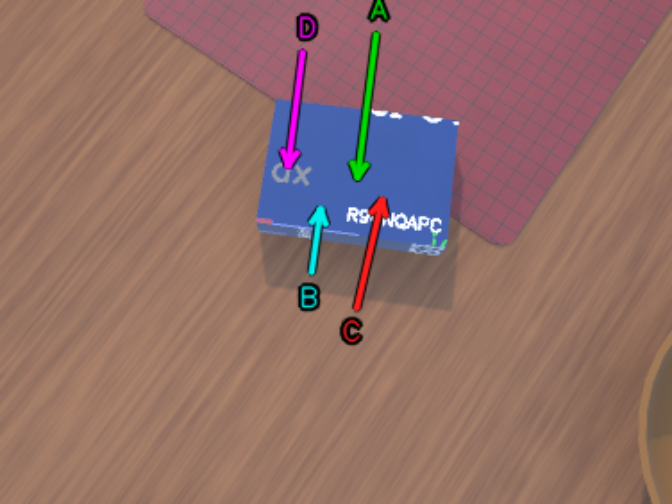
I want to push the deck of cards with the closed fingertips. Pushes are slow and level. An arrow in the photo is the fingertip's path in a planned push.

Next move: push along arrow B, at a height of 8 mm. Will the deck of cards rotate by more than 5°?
Yes.
